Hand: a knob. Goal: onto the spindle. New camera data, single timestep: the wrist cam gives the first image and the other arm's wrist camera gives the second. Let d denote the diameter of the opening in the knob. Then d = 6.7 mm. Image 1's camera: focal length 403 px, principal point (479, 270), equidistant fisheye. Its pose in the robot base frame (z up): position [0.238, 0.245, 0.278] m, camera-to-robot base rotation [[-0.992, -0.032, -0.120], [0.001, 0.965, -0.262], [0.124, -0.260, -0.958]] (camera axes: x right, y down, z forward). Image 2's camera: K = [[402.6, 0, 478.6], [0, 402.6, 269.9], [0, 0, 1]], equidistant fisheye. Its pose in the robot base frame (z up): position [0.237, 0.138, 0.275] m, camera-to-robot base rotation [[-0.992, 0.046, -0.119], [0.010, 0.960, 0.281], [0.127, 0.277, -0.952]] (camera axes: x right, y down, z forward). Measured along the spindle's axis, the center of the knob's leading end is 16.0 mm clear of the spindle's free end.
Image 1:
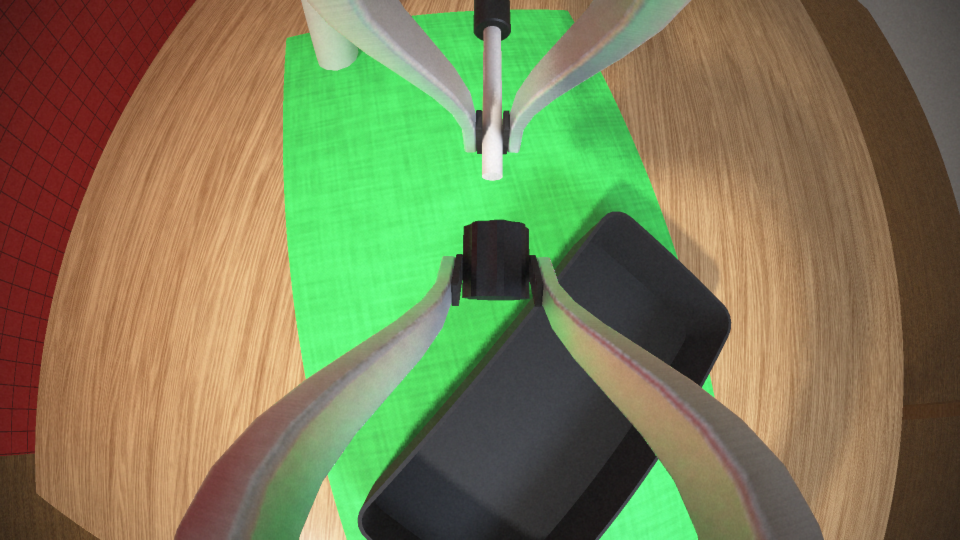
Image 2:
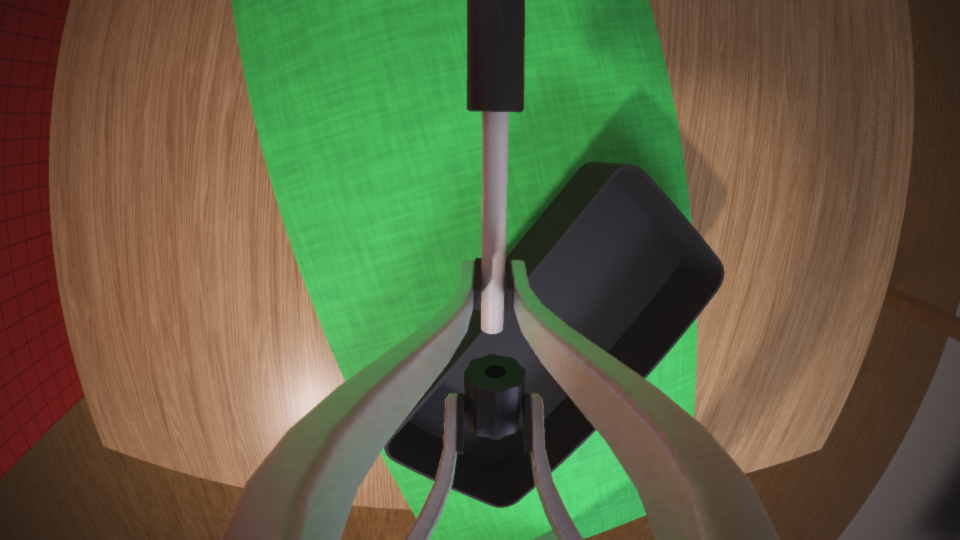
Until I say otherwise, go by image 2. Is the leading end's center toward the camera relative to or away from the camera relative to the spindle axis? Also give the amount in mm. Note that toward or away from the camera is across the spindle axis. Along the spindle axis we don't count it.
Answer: Away, 0.6 mm
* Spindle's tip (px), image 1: (492, 176)
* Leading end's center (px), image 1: (496, 227)
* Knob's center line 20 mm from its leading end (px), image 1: (495, 295)
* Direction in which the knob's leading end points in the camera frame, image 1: [0.01, -0.99, 0.13]
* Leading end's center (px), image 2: (495, 371)
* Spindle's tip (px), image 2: (492, 328)
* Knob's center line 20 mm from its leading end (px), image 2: (493, 417)
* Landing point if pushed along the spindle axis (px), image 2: (496, 327)
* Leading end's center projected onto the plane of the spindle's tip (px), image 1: (496, 177)
